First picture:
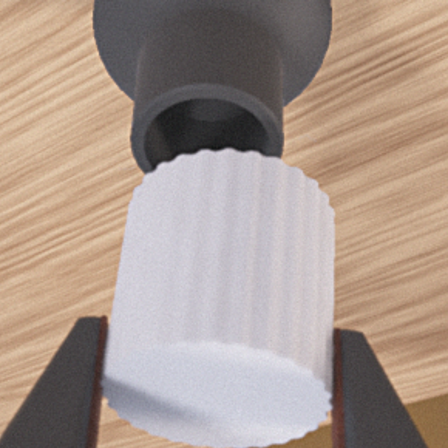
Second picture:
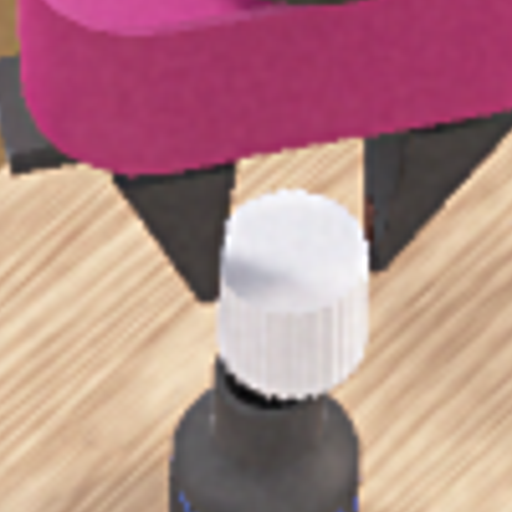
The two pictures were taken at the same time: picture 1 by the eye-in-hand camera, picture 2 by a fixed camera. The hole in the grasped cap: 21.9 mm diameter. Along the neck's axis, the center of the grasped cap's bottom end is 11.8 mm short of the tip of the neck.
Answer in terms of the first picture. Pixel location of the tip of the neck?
x=206, y=148
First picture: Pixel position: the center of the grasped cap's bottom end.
x=230, y=221
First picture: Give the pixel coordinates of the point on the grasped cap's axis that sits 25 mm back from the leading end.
x=216, y=386
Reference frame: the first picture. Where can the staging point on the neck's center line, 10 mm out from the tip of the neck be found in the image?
x=204, y=201
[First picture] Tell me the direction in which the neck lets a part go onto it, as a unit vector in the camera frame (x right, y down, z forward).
[0.04, -0.85, 0.53]
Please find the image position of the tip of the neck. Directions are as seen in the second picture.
x=269, y=372
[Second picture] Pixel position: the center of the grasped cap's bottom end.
x=292, y=337
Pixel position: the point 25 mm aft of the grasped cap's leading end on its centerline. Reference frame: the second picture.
x=291, y=258
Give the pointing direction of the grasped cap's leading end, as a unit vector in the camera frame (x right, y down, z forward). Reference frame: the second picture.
[0.00, 0.54, 0.84]
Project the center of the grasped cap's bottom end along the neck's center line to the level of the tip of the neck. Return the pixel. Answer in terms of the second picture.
x=290, y=375
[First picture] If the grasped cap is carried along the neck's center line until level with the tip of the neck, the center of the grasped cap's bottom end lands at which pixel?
x=232, y=158
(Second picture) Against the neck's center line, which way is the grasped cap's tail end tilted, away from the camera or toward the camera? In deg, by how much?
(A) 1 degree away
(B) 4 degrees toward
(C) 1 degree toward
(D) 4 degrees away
B
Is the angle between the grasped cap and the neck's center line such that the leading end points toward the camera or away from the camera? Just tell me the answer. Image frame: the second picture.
Away
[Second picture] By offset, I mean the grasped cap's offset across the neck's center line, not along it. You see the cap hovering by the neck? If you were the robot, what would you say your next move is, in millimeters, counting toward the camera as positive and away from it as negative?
-1 mm
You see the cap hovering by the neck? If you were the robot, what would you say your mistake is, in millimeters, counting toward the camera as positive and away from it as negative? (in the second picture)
+1 mm
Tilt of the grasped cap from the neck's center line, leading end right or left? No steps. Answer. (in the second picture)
Right
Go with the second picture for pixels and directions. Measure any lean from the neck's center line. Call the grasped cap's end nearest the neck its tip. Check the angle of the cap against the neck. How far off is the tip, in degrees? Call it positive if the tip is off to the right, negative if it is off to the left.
+2°
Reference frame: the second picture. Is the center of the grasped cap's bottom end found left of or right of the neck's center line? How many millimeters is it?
Right, 4 mm
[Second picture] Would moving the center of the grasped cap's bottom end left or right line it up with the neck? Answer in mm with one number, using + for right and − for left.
-4
